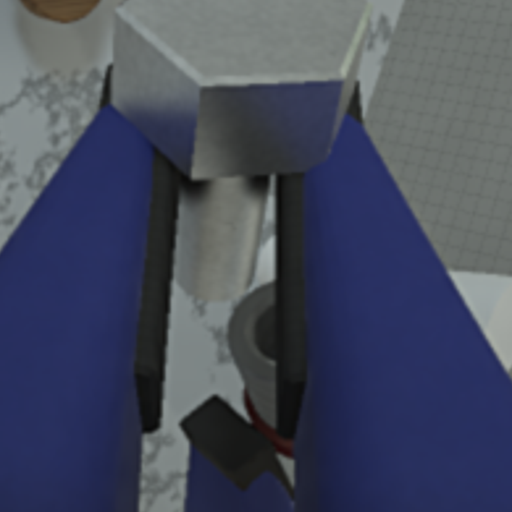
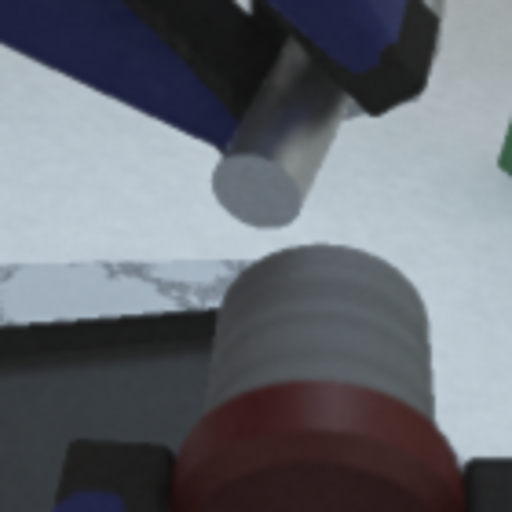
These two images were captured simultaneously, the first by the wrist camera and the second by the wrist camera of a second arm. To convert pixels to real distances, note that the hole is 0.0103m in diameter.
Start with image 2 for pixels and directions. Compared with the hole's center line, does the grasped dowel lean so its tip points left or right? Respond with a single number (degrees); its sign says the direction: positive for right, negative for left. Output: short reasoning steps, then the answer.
Tip at [256, 192]
10 mm back along its center line: [289, 128]
If it were straight, that would be at [263, 138]
The difference has a component of 24.7 px right
At about 10.02 px/mm, that's 24.7 / 10.02 = 2.5 mm
Its tail end leans asin(2.5 / 10) = 14° that way, so its tip points left
Final answer: -14

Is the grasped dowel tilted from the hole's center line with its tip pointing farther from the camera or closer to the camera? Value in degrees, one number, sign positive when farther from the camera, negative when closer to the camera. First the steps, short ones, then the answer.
Tip at [256, 192]
10 mm back along its center line: [289, 128]
If it were straight, that would be at [263, 138]
The difference has a component of 15.2 px closer to the camera
At about 8.7 px/mm, that's 15.2 / 8.7 = 1.7 mm
Its tail end leans asin(1.7 / 10) = 10° that way, so its tip points farther from the camera
Final answer: 10

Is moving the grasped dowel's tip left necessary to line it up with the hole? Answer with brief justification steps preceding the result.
Tip at [256, 192], hole at [323, 327]
Gap along the axis ≈ 20.1 mm
Pushed straight in, it lands at [239, 327]
Its miss has a component of 83.8 px left
Scale that way ≈ 12.43 px/mm
Offset = 83.8 / 12.43 = 6.7 mm
Final answer: No

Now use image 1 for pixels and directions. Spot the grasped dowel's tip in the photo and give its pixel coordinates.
[213, 270]

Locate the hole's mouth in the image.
[291, 326]

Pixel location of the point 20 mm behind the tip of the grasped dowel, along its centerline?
[229, 143]

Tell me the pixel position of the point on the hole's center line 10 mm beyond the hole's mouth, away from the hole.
[276, 284]

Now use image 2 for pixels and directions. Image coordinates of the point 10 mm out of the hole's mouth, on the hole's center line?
[326, 255]

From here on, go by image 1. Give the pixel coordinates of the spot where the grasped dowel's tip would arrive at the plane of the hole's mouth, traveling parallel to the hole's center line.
[250, 358]
